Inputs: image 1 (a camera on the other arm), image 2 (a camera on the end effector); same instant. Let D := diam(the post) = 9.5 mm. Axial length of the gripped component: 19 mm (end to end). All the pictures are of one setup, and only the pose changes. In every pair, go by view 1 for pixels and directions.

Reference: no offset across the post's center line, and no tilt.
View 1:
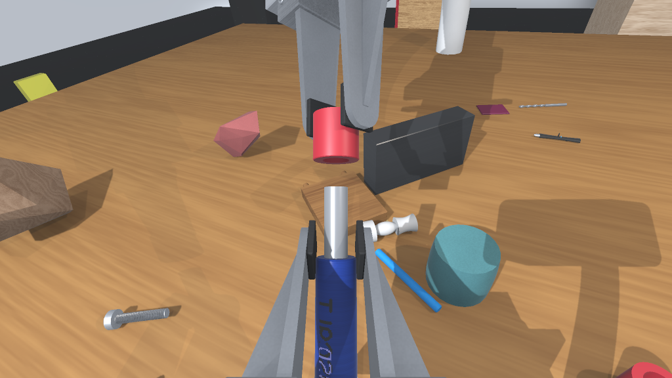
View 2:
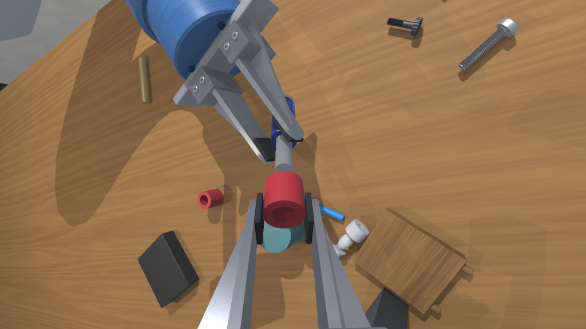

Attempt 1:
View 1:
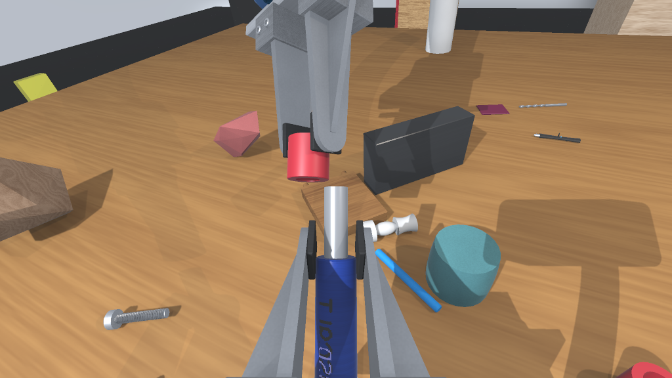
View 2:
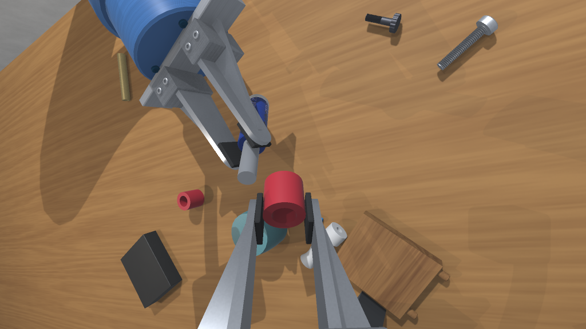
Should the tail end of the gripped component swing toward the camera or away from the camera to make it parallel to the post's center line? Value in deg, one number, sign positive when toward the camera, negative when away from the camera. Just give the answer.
1

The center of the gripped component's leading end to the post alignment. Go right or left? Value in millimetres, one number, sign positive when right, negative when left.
12.0

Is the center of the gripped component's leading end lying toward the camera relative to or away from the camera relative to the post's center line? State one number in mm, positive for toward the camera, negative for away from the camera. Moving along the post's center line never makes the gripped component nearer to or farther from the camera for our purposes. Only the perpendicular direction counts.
-14.2

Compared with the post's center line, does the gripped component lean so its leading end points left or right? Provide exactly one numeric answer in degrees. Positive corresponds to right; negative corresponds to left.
-1
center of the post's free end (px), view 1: [335, 187]

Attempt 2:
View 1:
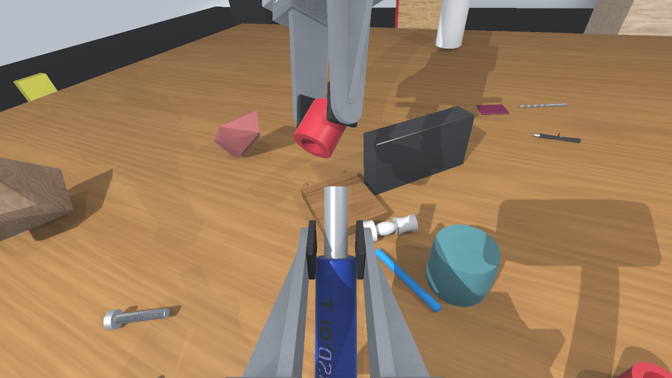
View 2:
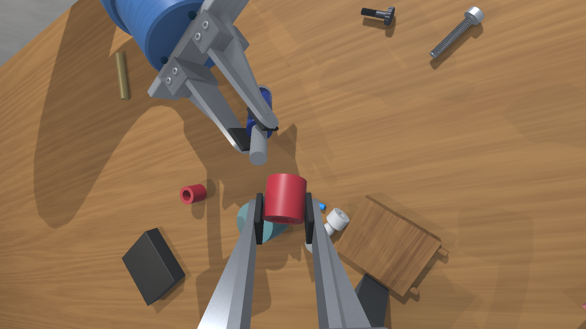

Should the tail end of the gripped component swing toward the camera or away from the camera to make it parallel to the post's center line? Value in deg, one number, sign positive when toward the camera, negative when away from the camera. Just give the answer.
11

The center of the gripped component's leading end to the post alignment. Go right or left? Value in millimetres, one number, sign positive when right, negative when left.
10.3

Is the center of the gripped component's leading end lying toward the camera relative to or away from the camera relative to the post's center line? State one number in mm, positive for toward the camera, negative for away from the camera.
-10.1

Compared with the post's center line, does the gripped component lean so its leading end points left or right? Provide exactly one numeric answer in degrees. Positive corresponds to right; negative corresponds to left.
-27
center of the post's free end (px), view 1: [335, 187]
